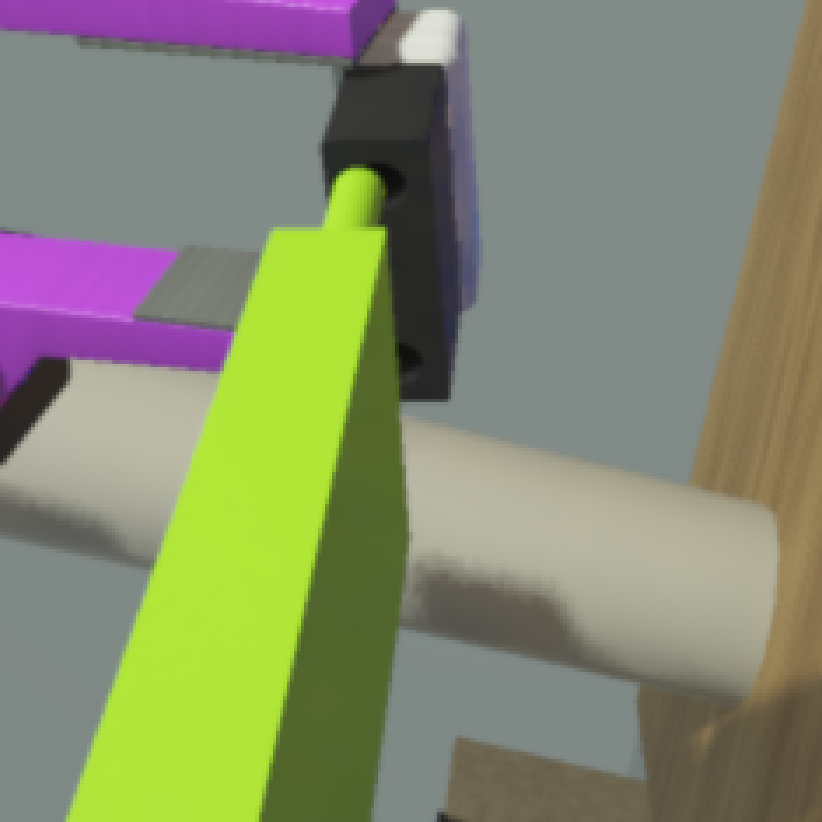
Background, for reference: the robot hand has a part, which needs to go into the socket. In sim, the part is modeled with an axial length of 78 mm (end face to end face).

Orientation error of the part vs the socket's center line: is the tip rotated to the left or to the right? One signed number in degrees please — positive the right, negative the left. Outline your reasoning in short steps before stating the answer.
Tip at [369, 285]
30 mm back along its center line: [308, 561]
If it were straight, that would be at [306, 564]
The difference has a component of 1.5 px to the right
At about 15.02 px/mm, that's 1.5 / 15.02 = 0.1 mm
Its back end leans asin(0.1 / 30) = 0° that way
=> 0
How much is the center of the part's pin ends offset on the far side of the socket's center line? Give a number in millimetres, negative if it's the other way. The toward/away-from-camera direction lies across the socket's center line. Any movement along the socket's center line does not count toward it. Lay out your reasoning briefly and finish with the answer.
Tip at [369, 285], socket at [388, 278]
Gap along the axis ≈ 6.8 mm
Pushed straight in, it lands at [379, 238]
Its miss has a component of 37.1 px nearer to the camera
Scale that way ≈ 8.84 px/mm
Offset = 37.1 / 8.84 = 4.2 mm
=> -4.2
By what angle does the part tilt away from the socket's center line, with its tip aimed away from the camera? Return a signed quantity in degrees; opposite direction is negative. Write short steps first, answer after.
If it were straight, the part would be seen about 38° from end-on
It's seen about 38° from end-on
Its back end leans 38 - 38 = 0°
=> 0
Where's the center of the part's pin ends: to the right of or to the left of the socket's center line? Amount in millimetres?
left, 1.5 mm
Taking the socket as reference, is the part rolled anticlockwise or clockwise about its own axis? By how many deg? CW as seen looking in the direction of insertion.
clockwise, 1°
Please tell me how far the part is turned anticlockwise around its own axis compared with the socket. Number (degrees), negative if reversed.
-1
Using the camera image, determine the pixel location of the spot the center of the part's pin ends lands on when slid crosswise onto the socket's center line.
[378, 325]
